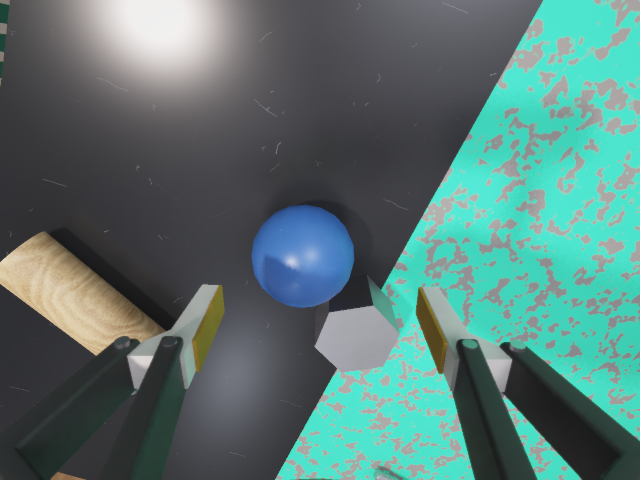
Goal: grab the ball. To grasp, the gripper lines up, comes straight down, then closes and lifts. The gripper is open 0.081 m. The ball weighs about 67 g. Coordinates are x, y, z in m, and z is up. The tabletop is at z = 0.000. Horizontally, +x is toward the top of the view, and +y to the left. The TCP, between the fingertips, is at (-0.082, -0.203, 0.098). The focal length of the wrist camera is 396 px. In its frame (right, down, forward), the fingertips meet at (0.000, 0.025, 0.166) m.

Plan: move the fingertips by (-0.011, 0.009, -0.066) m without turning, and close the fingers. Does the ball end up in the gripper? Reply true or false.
true

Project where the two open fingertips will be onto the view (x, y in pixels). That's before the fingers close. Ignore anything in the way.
(235, 256) and (374, 257)

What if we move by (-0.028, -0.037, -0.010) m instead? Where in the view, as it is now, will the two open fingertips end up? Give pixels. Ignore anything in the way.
(313, 338) and (486, 339)

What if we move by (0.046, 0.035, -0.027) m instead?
(148, 175) and (333, 176)

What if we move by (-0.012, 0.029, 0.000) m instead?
(158, 322) and (346, 323)

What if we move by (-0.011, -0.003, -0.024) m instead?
(243, 292) and (409, 293)

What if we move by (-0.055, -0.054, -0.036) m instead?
(344, 350) and (490, 351)

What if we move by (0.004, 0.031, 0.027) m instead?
(116, 327) and (346, 330)

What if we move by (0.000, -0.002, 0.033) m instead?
(207, 349) and (444, 351)

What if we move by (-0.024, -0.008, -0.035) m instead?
(259, 303) and (413, 305)
